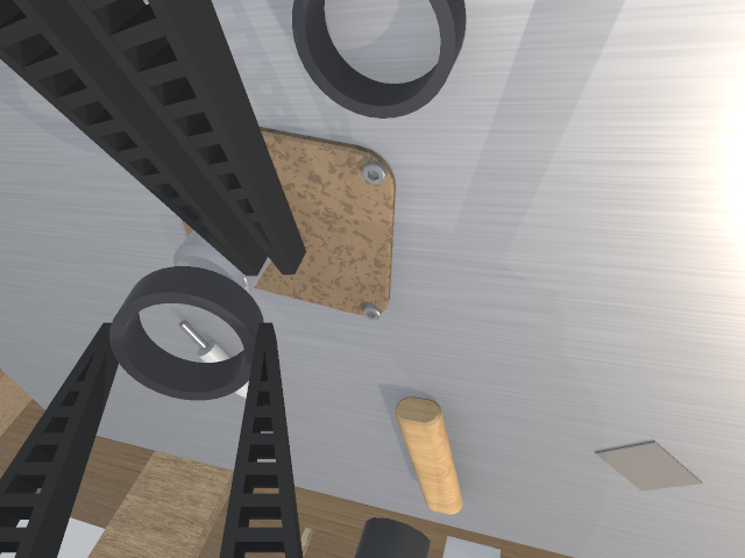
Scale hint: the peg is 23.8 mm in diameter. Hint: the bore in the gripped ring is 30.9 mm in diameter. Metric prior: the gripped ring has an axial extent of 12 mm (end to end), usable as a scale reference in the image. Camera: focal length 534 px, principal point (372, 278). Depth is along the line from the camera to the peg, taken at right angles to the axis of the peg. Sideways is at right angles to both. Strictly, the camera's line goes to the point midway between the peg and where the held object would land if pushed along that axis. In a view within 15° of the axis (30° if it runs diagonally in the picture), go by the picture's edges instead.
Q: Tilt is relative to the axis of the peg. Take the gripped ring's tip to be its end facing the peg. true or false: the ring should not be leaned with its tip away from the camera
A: true
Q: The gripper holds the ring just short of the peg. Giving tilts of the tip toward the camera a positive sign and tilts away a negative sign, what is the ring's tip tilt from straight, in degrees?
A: -20°
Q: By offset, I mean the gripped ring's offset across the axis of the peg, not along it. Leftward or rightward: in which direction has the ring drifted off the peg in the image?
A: Rightward
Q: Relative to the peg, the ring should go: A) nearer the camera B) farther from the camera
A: A
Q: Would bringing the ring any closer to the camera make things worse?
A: No
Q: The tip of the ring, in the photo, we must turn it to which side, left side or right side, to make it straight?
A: right
